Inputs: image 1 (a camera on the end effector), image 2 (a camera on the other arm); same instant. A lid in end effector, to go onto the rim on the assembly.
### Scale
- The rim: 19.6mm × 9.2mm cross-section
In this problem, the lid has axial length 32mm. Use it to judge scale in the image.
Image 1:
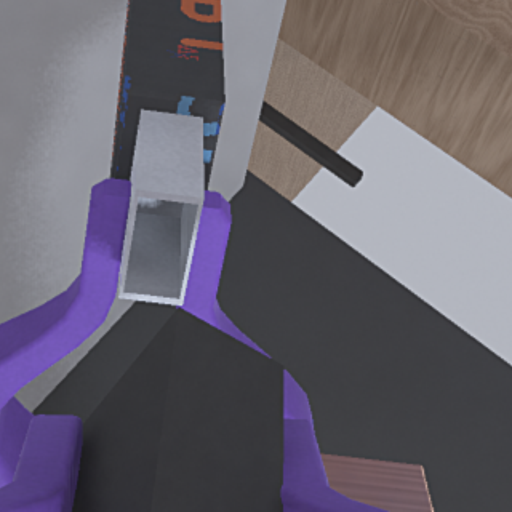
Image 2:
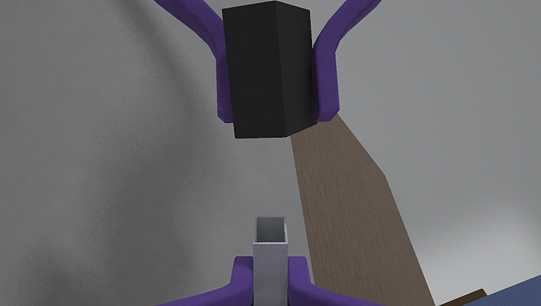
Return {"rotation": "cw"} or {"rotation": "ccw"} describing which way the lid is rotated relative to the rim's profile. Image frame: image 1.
{"rotation": "cw"}
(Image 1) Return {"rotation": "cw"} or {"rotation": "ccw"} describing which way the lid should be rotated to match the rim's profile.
{"rotation": "ccw"}
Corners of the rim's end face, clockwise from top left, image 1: (135, 189), (204, 198), (182, 305), (118, 297)
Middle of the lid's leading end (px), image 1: (174, 401)
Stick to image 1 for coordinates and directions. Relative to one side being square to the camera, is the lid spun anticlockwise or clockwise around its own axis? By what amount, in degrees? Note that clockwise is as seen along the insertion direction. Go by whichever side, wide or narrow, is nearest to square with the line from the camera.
Clockwise, 26 degrees
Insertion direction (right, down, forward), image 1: [0.04, -0.56, 0.83]
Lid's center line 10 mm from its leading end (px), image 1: (166, 463)
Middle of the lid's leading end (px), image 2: (279, 131)
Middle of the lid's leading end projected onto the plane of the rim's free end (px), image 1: (177, 246)
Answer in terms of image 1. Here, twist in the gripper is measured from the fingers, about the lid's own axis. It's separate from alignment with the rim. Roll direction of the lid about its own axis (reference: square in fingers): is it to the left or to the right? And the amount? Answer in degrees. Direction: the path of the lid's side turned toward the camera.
Right, 32 degrees
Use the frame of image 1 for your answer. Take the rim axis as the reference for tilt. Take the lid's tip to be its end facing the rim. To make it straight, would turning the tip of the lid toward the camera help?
Yes
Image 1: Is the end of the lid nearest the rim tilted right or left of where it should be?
right
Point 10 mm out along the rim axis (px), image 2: (270, 195)
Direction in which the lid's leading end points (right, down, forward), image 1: [0.11, -0.48, 0.87]
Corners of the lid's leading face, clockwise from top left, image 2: (234, 138), (273, 125), (317, 124), (286, 137)
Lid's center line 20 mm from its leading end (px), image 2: (272, 55)
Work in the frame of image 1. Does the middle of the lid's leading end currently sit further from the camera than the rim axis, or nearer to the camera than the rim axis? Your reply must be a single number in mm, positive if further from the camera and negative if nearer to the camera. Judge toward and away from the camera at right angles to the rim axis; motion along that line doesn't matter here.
-0.6
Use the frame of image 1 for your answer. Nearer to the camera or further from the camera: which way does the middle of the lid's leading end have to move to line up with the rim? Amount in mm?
Further, 0.6 mm
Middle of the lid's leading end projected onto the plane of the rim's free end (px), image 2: (278, 227)
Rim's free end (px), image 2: (270, 228)
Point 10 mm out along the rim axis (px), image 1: (157, 298)
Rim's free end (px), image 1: (159, 249)
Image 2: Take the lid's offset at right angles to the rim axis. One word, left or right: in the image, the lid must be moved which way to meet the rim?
left
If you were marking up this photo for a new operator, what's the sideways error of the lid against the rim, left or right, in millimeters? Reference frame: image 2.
Right, 2.3 mm
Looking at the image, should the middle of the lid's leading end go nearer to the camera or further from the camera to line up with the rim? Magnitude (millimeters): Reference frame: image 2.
Nearer, 0.9 mm
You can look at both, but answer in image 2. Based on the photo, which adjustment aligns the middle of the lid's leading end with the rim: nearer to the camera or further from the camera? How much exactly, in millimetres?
Nearer, 0.9 mm
